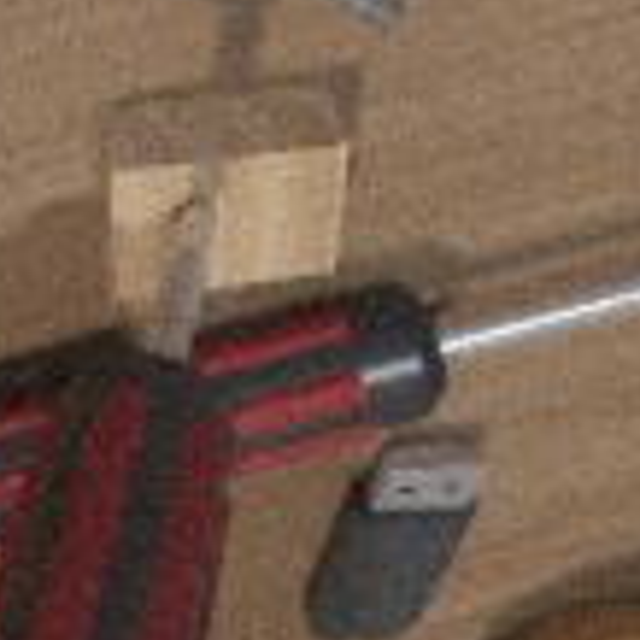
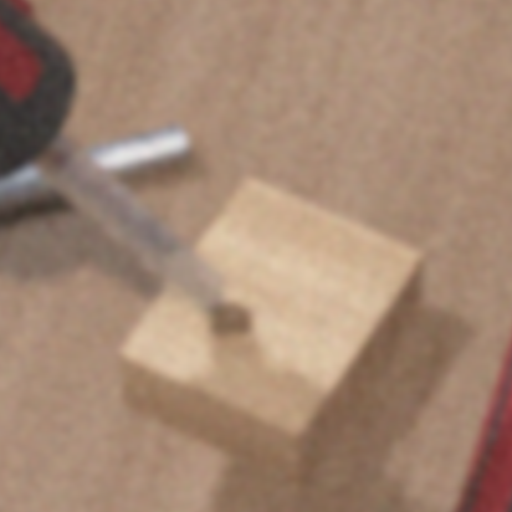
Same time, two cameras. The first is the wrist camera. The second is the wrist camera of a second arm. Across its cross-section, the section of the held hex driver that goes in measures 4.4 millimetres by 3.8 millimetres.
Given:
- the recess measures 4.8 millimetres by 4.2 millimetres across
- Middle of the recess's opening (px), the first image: x=193, y=213
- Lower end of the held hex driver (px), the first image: x=199, y=218
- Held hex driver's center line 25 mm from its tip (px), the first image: x=167, y=345
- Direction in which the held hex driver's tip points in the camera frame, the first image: [0.18, -0.66, 0.73]
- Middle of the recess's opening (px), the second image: x=232, y=321
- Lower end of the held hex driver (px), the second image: x=208, y=292
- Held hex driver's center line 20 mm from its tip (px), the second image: x=106, y=200
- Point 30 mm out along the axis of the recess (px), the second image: x=218, y=129
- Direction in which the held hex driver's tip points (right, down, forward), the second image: [0.46, 0.49, 0.74]
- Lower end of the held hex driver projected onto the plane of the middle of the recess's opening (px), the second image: x=210, y=311
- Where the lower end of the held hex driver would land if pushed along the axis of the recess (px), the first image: x=193, y=197

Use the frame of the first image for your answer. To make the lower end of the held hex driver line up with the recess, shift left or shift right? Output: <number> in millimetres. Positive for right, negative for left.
-1

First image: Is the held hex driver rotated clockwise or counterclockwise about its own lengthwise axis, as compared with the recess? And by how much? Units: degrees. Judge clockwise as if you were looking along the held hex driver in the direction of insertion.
Unclear from this view: somewhere between 28° clockwise and 4° counterclockwise. A closer look or another angle would help.

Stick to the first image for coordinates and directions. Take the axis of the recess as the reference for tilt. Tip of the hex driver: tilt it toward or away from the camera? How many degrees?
Toward, 23°

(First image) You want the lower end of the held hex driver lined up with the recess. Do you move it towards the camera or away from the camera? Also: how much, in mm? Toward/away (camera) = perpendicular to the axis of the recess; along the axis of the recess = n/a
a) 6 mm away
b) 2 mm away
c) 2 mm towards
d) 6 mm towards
b

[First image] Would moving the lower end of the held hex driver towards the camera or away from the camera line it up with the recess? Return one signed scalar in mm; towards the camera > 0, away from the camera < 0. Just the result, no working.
-2

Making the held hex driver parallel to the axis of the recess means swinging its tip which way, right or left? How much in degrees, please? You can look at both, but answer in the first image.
Left, 14°

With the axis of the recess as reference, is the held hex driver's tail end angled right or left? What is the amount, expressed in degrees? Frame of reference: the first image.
Left, 14°
